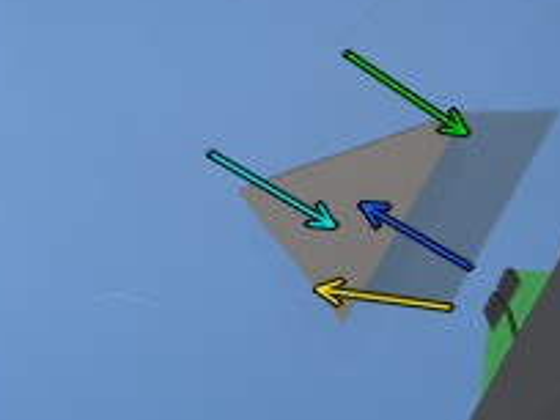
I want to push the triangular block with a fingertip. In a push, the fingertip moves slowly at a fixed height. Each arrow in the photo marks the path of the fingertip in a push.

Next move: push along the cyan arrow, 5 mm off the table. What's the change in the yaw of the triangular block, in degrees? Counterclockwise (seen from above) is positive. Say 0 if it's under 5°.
27
